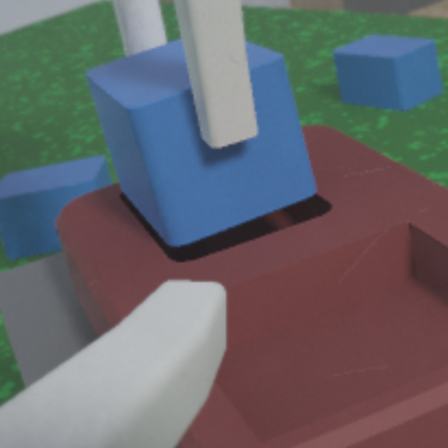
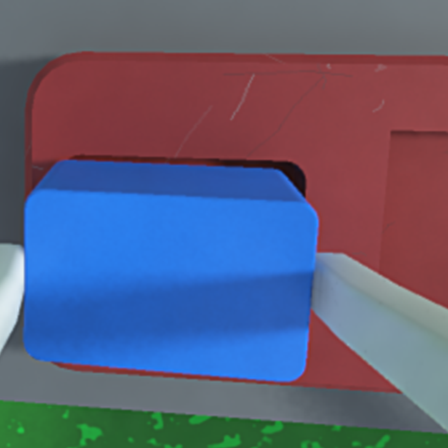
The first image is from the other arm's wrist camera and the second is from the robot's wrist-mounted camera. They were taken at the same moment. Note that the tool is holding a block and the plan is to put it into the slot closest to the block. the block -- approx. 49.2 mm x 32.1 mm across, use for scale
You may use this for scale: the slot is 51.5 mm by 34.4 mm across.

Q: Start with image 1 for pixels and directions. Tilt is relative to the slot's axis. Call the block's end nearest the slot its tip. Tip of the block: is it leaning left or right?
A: Right.
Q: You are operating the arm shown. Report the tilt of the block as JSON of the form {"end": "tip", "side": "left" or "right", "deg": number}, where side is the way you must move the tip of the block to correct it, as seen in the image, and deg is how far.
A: {"end": "tip", "side": "left", "deg": 3}
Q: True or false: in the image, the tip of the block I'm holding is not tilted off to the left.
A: True
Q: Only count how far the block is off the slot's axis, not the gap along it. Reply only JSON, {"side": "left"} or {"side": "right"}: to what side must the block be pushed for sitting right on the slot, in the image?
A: {"side": "right"}
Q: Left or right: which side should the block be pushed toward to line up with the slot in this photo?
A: right
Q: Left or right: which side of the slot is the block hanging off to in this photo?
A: left
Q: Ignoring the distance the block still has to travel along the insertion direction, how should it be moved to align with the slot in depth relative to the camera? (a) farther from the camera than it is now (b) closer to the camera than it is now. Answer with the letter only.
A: b
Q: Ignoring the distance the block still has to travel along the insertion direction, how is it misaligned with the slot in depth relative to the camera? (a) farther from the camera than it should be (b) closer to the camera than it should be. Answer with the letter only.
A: a
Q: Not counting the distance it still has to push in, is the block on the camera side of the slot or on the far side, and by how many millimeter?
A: On the far side, 3 mm.
